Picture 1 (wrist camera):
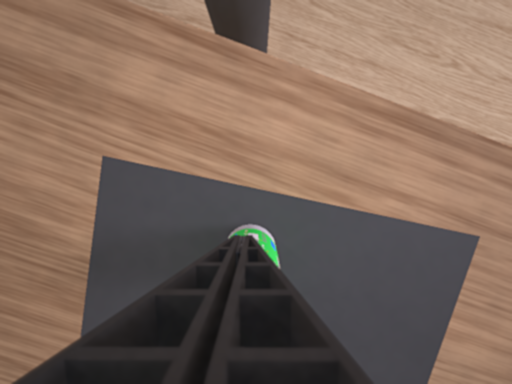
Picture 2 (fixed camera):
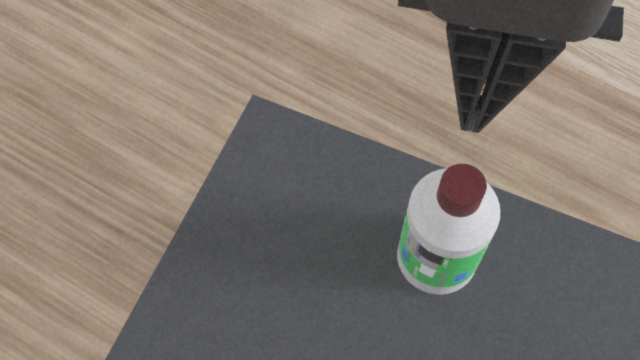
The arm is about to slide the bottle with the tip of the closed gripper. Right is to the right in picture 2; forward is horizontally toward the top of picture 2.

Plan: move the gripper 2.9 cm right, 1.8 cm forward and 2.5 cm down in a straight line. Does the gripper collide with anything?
No.
